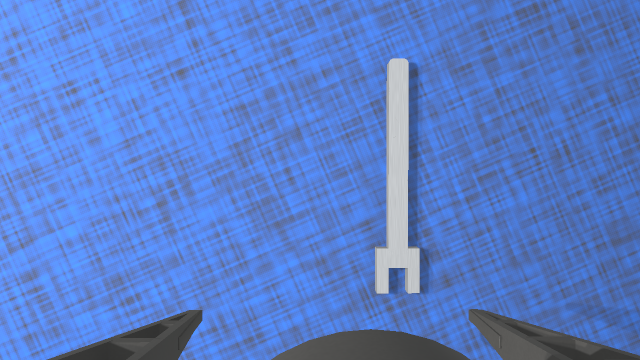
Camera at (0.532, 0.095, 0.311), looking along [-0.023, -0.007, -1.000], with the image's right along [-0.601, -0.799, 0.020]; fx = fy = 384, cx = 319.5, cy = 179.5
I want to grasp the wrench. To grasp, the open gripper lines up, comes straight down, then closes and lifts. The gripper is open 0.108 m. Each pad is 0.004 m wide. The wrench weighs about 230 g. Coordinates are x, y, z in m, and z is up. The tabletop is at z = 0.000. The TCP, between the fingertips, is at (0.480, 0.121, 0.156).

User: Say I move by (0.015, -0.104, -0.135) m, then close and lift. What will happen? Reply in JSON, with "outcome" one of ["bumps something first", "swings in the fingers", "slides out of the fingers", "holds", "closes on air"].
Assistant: {"outcome": "closes on air"}
